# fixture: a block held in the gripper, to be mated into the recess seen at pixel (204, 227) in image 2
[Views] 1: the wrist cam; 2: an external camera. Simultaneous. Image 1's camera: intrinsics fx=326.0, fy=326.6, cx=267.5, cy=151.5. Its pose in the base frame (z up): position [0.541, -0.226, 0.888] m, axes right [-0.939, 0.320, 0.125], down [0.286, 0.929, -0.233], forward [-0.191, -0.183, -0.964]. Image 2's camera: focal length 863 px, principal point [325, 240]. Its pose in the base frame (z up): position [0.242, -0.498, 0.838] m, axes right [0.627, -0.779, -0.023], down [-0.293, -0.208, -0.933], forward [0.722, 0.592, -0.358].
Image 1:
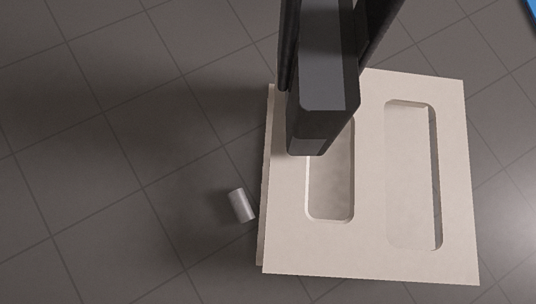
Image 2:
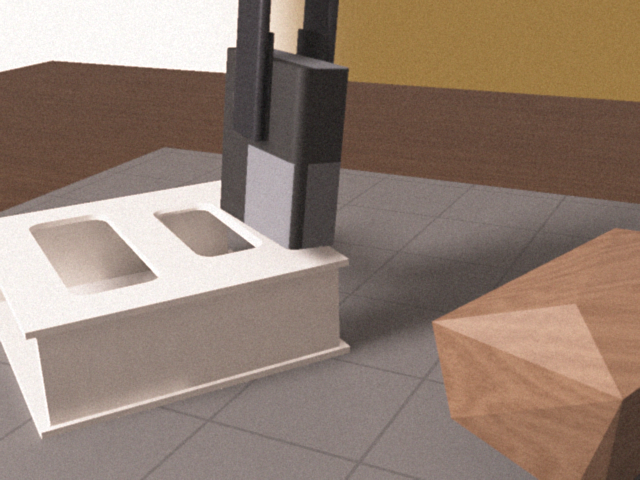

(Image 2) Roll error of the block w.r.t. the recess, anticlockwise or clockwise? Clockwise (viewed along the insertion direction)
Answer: Anticlockwise
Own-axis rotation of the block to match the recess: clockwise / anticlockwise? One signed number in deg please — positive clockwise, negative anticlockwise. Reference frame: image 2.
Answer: 4
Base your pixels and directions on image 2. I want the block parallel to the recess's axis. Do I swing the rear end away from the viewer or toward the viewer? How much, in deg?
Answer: 2° toward
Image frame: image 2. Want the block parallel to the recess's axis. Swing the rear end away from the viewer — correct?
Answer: No
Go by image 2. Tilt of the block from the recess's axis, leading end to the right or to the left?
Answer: Left
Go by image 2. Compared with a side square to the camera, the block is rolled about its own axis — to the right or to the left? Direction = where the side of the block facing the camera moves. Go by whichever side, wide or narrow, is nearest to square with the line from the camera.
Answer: Right
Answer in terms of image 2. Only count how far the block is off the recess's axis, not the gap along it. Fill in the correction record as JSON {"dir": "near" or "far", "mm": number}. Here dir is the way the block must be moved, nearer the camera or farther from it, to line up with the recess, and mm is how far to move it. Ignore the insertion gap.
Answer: {"dir": "far", "mm": 21.7}
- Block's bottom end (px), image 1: [304, 104]
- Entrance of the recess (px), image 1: [330, 163]
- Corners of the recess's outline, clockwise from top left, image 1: [312, 108], [351, 113], [350, 221], [307, 217]
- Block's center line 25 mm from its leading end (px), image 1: [310, 83]
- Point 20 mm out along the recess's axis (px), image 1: [343, 155]
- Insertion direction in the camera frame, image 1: [-0.13, 0.23, 0.96]
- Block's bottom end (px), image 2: [274, 225]
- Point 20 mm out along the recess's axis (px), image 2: [201, 182]
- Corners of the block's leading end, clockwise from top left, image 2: [216, 207], [261, 203], [337, 245], [288, 251]
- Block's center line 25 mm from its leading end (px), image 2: [277, 163]
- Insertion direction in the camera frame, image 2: [0.02, 0.93, 0.36]
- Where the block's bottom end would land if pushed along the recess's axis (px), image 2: [274, 241]
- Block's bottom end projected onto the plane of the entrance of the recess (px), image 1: [301, 108]
